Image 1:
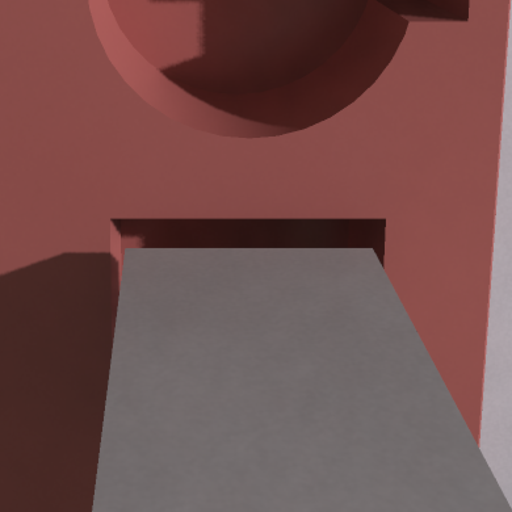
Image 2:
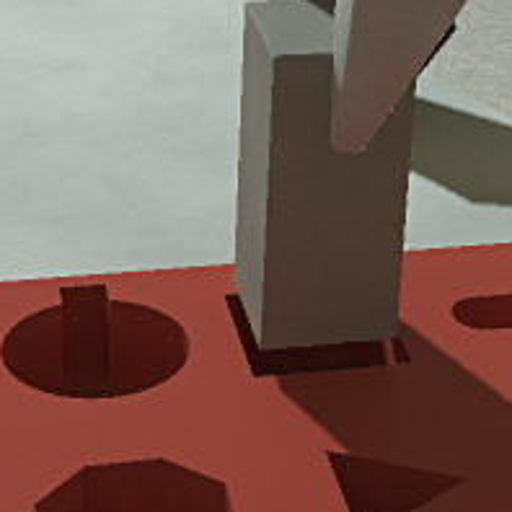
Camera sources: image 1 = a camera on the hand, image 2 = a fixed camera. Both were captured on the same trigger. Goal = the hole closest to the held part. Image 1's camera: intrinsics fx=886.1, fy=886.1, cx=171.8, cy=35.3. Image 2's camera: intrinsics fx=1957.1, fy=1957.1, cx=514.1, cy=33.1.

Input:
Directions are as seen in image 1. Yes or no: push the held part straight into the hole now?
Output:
Yes. It's lined up and straight, so slide it straight in.
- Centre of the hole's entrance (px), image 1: (245, 345)
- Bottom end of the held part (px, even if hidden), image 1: (246, 359)
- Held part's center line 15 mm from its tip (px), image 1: (256, 423)
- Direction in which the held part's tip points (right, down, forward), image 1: [0.00, -0.18, 0.98]
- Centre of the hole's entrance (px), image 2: (316, 327)
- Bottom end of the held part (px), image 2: (313, 310)
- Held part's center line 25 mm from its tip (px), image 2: (318, 222)
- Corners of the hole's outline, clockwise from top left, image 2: (223, 294), (373, 282), (412, 362), (253, 377)
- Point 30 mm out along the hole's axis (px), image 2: (322, 223)
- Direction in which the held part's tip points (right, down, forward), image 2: [-0.09, 0.92, 0.38]
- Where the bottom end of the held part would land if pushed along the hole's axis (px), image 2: (312, 328)
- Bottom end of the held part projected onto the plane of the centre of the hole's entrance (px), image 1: (243, 339)
